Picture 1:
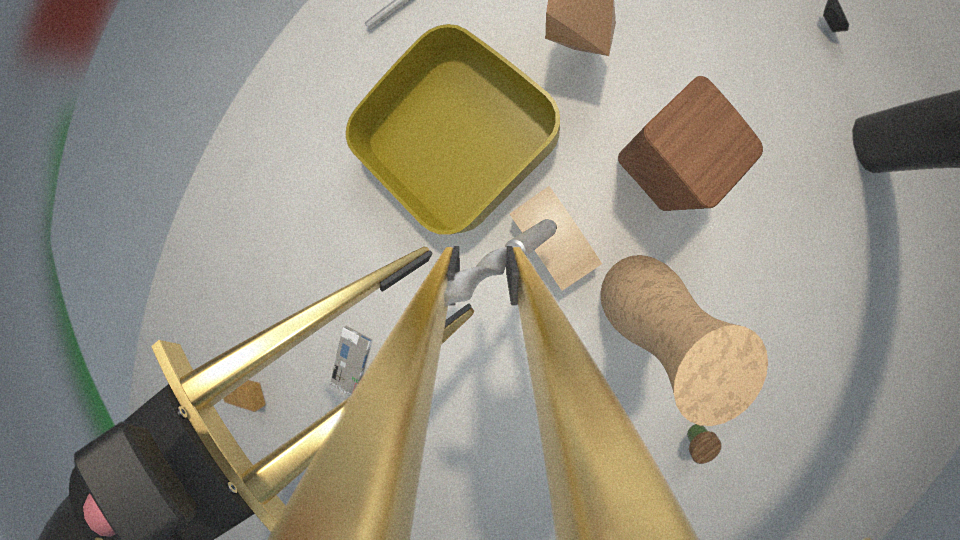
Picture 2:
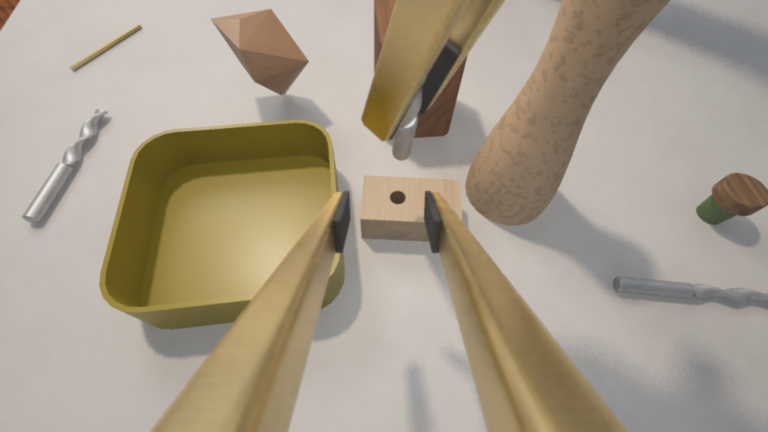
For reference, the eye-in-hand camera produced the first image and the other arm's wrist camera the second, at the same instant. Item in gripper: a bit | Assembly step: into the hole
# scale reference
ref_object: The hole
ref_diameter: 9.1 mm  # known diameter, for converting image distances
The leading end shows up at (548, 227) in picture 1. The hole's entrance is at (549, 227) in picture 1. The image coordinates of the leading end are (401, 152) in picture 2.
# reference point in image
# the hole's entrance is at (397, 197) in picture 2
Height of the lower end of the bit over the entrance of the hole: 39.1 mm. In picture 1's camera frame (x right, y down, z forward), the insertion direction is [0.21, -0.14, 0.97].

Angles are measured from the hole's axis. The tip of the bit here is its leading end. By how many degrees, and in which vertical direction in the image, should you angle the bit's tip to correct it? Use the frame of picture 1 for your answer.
12° down
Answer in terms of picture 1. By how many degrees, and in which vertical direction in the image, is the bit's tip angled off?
12° up
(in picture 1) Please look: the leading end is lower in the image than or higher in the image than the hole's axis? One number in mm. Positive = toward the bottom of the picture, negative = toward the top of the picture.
-0.6
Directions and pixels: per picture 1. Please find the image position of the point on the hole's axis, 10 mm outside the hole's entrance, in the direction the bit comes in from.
(549, 227)
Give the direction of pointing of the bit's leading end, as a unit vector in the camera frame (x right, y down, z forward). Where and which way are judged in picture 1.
[0.49, -0.33, 0.81]
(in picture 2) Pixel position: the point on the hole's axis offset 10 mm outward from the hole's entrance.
(398, 187)
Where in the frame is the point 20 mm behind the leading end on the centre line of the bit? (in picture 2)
(403, 137)
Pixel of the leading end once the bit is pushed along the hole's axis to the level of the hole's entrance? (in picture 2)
(396, 196)
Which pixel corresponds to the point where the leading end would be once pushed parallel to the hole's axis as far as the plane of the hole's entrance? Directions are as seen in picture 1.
(549, 226)
